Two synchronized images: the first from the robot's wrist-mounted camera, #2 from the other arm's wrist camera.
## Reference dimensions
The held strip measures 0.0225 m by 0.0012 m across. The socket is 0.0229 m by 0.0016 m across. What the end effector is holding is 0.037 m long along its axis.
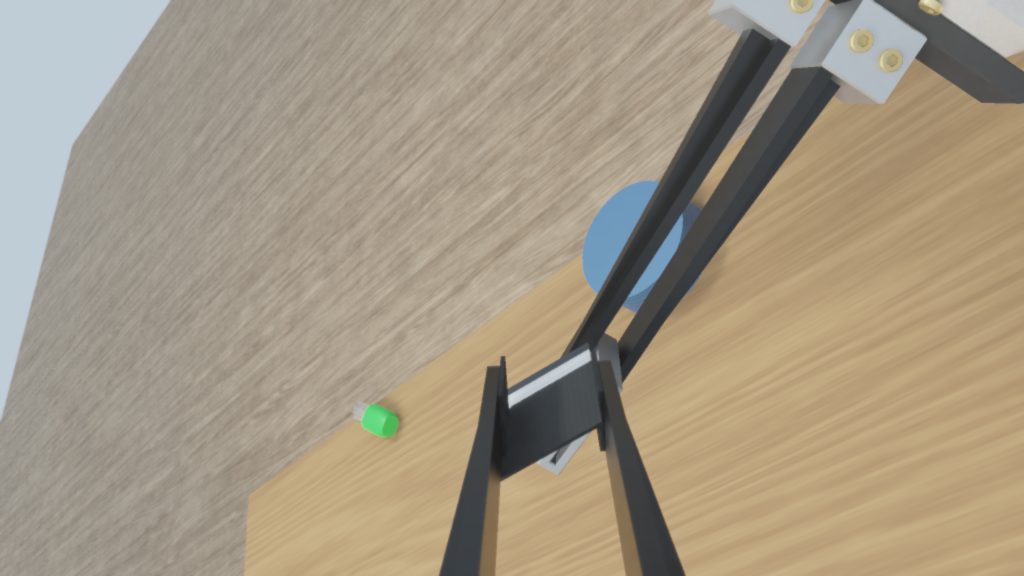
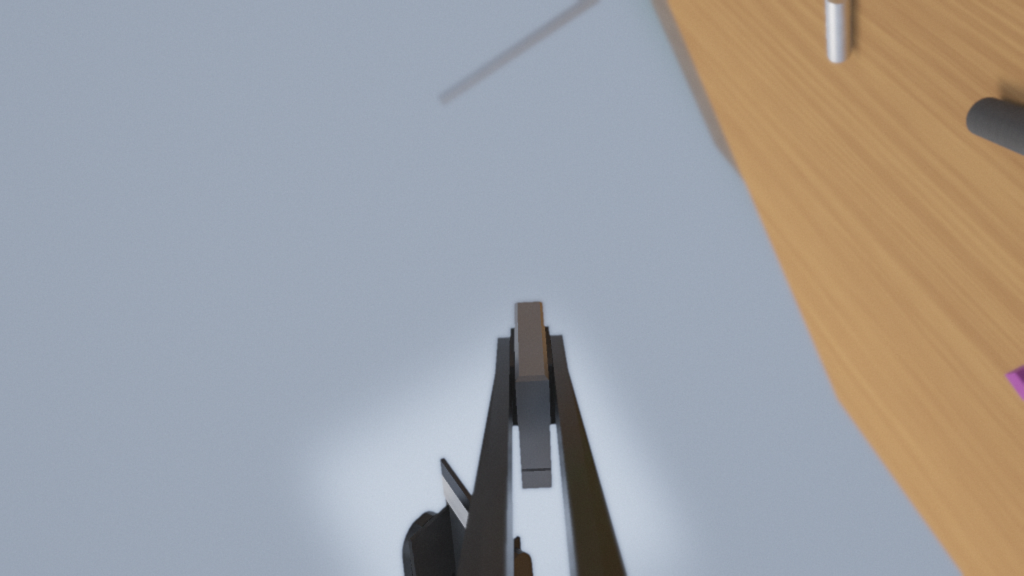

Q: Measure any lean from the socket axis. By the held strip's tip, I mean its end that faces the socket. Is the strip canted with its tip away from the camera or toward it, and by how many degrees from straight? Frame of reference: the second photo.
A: Tip away from the camera, 5°
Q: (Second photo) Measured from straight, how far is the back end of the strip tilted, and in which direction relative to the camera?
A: 5°, toward the camera
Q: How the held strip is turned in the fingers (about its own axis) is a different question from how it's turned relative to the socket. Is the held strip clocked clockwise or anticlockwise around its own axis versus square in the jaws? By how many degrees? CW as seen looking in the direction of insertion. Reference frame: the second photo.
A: 29° anticlockwise
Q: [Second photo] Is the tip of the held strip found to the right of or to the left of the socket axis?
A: left
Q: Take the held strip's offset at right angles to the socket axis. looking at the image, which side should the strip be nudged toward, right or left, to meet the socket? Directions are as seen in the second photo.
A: right
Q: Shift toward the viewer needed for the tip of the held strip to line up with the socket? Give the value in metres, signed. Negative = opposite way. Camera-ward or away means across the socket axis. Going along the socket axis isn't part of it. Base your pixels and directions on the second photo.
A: -0.0089
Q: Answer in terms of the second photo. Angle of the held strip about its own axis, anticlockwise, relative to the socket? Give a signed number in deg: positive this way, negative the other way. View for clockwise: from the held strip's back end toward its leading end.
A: -26
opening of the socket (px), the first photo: x=578, y=428
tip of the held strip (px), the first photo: x=545, y=369
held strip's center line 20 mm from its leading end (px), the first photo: x=547, y=410
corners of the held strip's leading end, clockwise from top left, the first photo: x=501, y=392, x=587, y=342, x=590, y=346, x=504, y=396
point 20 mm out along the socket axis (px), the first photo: x=579, y=479
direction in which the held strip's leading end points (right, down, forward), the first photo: [0.02, -0.31, 0.95]
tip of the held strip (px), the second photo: x=463, y=487
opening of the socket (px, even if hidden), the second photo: x=535, y=444
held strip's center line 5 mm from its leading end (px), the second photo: x=464, y=506
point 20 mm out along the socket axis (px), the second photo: x=538, y=512
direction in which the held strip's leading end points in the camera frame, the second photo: [-0.05, -0.90, -0.43]
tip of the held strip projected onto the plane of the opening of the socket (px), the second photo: x=462, y=479
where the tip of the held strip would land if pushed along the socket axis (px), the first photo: x=545, y=365
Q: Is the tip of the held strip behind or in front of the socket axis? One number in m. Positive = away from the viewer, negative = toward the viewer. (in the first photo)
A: -0.0161
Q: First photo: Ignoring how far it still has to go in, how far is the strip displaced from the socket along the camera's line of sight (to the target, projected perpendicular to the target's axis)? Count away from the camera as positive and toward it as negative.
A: -16.1 mm
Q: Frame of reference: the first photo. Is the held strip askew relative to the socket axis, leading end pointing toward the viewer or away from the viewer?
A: away
